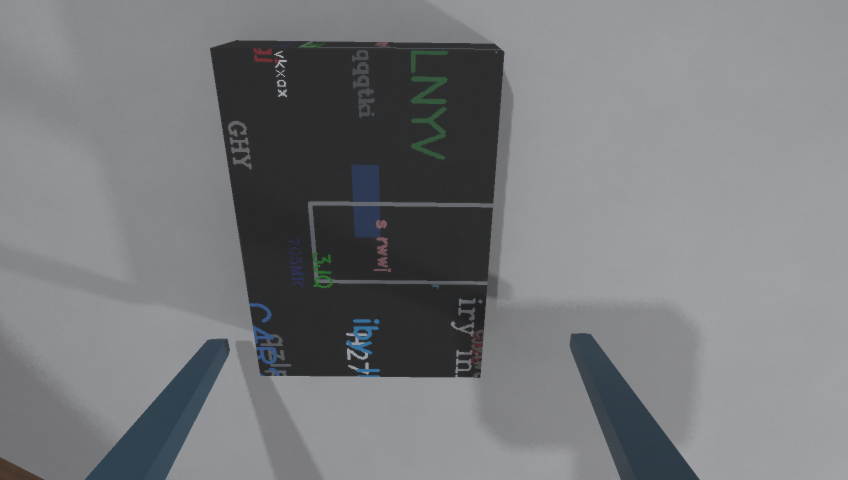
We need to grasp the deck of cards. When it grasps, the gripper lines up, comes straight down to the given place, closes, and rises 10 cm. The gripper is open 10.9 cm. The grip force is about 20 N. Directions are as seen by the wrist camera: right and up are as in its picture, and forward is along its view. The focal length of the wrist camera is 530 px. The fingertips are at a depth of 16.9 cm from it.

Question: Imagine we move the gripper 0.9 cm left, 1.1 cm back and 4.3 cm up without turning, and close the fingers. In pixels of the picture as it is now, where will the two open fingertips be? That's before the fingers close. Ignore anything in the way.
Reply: (183, 207) and (549, 200)

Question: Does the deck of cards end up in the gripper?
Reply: Yes
